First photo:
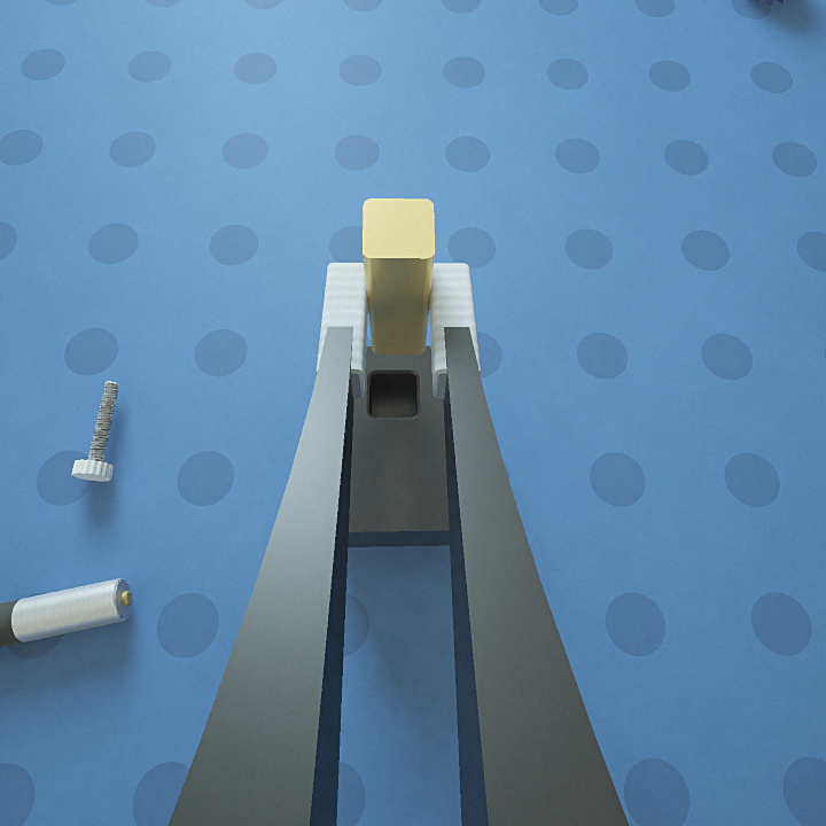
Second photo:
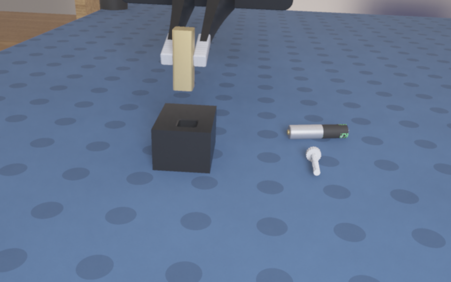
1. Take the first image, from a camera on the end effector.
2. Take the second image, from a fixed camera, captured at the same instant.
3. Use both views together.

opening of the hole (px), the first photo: [393, 394]
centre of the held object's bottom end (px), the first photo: [398, 330]
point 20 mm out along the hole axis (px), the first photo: [392, 359]
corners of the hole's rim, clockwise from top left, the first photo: [369, 372], [416, 372], [417, 416], [369, 417]
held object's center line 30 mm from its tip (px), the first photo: [398, 243]
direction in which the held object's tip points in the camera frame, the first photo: [-0.02, 0.34, 0.94]
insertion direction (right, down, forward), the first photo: [-0.02, 0.34, 0.94]
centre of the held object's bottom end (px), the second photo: [183, 87]
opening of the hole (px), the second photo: [187, 123]
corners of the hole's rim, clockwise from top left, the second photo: [179, 118], [197, 119], [195, 127], [176, 126]
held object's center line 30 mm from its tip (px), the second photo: [183, 36]
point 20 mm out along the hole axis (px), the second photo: [187, 92]
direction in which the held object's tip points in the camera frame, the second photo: [-0.04, 0.91, 0.42]
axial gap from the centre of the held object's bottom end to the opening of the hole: 24.1 mm
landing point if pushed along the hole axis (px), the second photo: [183, 125]
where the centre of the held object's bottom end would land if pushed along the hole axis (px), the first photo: [398, 375]
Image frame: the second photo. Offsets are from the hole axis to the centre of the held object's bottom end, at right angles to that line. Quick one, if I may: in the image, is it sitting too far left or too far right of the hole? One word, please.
left
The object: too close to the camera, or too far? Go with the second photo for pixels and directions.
Too close
